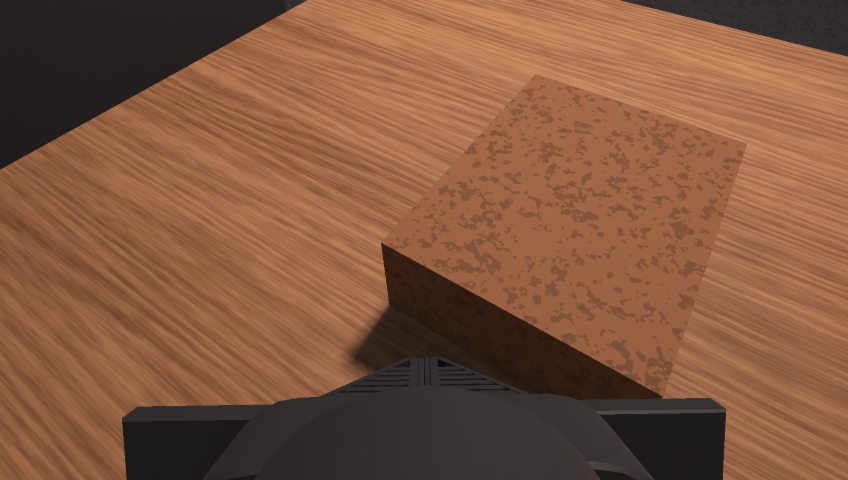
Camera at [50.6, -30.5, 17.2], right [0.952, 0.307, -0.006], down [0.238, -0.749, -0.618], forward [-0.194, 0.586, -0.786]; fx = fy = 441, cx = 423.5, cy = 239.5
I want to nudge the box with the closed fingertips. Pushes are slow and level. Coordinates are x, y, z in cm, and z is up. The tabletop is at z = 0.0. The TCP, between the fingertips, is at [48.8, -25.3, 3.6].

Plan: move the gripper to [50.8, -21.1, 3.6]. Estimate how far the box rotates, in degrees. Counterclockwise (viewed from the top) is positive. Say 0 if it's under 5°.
0
